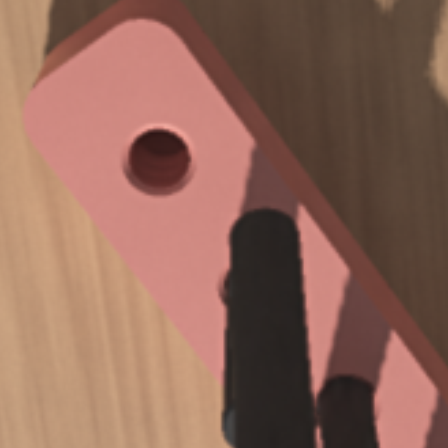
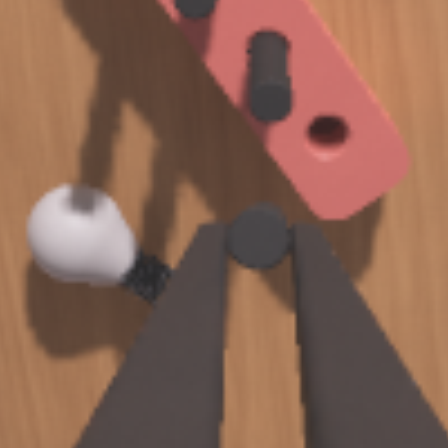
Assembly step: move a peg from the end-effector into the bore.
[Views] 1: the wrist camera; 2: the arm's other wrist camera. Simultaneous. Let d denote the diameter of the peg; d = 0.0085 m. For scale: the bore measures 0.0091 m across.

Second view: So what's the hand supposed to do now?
Swing the peg's rear end 18° further from the camera, pivoting on its tip. Move the peg 15.3 mm to the right and 2.6 mm nearer to the camera. Then push it straight in.
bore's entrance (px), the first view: (159, 160)
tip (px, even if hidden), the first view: (264, 234)
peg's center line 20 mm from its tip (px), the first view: (270, 348)
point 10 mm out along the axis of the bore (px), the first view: (155, 181)
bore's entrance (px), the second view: (327, 136)
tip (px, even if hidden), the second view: (264, 223)
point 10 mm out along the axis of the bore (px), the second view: (330, 148)
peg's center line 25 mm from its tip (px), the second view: (262, 228)
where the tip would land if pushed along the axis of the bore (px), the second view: (262, 156)
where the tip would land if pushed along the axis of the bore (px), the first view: (261, 128)
